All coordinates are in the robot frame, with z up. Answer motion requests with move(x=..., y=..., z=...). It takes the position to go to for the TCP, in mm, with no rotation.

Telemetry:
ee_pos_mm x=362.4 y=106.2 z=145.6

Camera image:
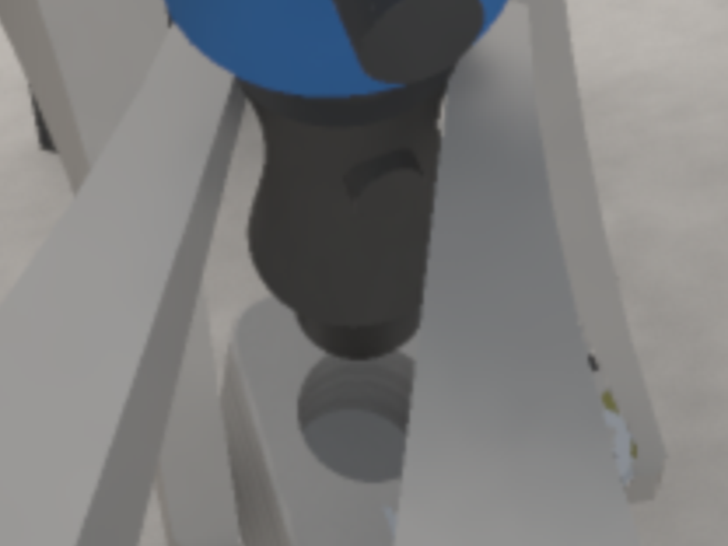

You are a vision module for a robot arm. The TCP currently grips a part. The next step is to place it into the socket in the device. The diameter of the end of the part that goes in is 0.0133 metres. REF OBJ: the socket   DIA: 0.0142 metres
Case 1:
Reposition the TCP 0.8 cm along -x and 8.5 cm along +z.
move(x=354.4, y=106.2, z=230.6)
